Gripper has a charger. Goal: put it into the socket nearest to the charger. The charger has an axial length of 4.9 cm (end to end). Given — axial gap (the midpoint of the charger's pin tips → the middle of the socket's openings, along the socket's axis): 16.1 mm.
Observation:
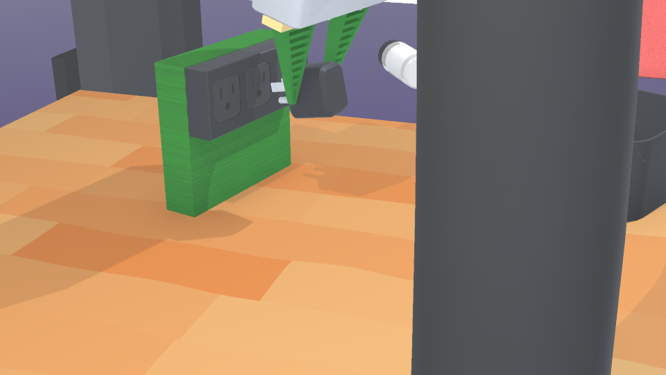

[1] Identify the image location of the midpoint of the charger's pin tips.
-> (278, 92)
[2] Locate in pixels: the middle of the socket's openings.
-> (258, 85)
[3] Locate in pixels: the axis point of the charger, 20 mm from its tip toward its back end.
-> (301, 90)
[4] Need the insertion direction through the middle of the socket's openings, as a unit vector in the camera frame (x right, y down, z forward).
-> [-0.85, -0.20, 0.49]
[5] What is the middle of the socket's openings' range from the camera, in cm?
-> 63.1 cm
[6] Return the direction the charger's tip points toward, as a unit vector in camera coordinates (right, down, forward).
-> [-0.83, -0.02, 0.55]
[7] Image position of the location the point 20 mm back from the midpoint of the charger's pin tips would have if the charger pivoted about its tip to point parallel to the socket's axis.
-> (302, 96)
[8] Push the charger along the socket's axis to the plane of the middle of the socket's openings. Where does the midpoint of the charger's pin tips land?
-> (259, 88)
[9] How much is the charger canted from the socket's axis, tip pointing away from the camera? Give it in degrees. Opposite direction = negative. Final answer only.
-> 4
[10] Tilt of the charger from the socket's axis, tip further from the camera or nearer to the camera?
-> further
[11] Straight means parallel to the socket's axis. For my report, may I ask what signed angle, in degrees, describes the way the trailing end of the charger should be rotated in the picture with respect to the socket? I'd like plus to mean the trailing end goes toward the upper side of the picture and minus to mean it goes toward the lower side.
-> -11°
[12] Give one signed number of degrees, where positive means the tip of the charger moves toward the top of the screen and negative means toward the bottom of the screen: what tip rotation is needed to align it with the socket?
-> 11
